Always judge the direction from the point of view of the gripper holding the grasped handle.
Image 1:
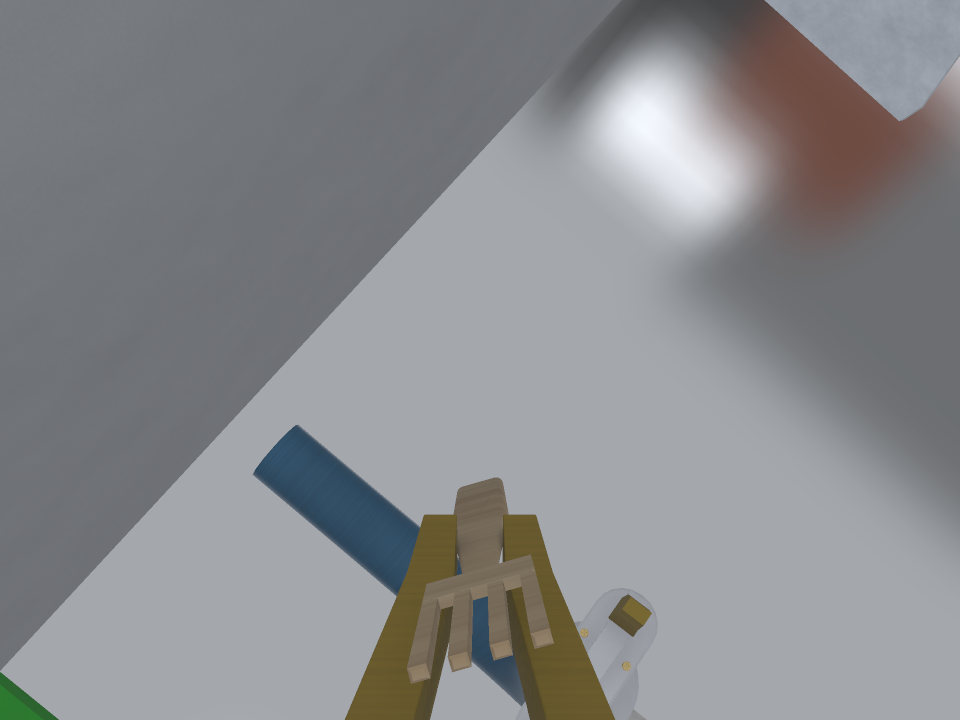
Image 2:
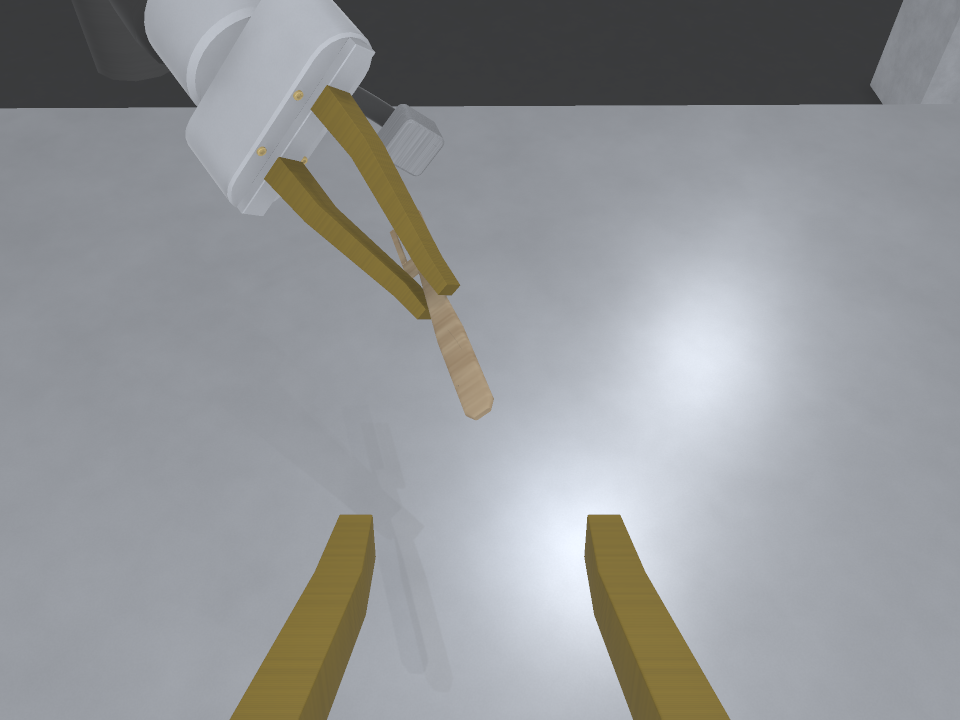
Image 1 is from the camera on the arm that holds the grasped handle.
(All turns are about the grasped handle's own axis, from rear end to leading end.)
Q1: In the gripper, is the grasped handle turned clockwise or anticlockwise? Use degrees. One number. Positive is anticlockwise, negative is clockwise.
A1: 16

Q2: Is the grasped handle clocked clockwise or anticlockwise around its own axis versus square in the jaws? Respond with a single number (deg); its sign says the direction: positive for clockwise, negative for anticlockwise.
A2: -16

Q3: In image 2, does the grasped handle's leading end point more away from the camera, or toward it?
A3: toward
